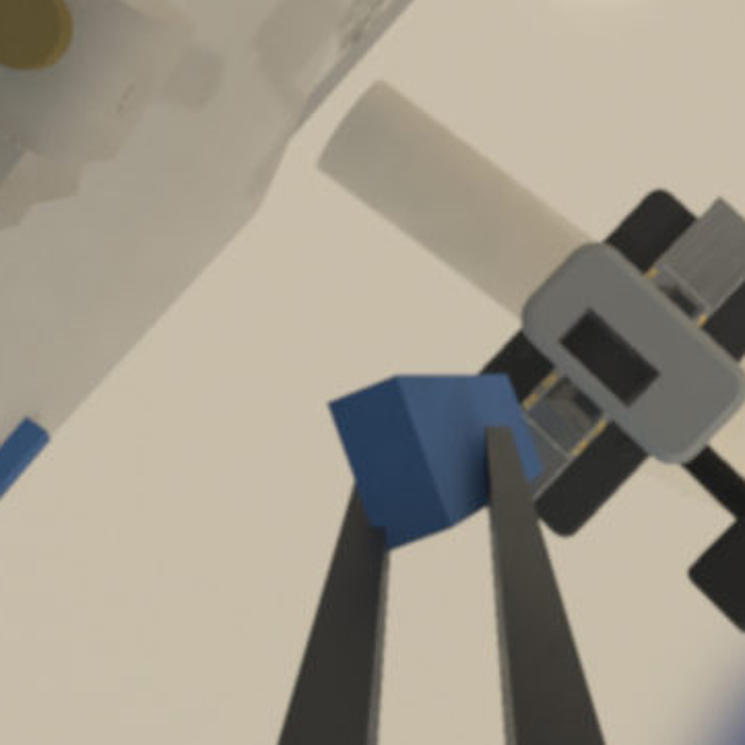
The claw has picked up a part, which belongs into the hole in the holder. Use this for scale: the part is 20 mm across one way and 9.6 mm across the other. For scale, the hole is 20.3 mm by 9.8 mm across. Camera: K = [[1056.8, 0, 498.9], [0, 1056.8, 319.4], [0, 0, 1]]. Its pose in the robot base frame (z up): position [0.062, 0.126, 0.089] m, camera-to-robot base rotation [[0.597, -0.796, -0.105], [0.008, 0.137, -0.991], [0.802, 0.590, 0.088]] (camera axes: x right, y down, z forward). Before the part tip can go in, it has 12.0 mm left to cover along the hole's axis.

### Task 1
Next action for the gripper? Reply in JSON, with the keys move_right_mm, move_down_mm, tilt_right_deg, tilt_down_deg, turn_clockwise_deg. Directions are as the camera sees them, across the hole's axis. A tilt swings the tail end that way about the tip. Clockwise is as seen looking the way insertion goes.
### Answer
{"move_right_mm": 21.1, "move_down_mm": -14.7, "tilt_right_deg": 7, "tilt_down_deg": 0, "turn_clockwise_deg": -25}
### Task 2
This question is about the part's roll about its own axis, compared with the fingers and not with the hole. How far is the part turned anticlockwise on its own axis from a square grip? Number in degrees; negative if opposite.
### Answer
21
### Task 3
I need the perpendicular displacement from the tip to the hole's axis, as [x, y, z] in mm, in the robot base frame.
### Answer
[24.4, -1.3, 8.1]
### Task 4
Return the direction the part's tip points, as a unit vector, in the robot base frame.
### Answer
[-0.03, -0.96, 0.27]
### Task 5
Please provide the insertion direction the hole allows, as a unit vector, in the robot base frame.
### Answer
[-0.11, -0.98, 0.17]
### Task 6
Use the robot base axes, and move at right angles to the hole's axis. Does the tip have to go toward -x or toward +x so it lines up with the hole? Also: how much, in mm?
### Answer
+x, 24.4 mm
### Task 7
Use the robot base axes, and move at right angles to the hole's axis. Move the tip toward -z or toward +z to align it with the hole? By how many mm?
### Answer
+z, 8.1 mm
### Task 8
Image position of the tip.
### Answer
(502, 431)
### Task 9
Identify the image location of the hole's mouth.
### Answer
(608, 357)
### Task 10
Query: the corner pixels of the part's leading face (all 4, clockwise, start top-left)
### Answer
(462, 392), (507, 374), (543, 471), (498, 488)
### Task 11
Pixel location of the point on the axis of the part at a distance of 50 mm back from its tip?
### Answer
(440, 449)
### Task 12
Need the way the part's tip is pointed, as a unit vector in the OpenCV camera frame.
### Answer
[0.19, 0.05, 0.98]
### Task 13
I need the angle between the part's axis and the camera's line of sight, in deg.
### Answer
11°
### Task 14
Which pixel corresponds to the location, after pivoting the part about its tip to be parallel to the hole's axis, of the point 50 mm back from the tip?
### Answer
(481, 448)
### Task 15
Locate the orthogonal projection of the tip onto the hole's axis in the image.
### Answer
(610, 356)
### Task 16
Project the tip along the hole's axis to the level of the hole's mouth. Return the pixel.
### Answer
(506, 428)
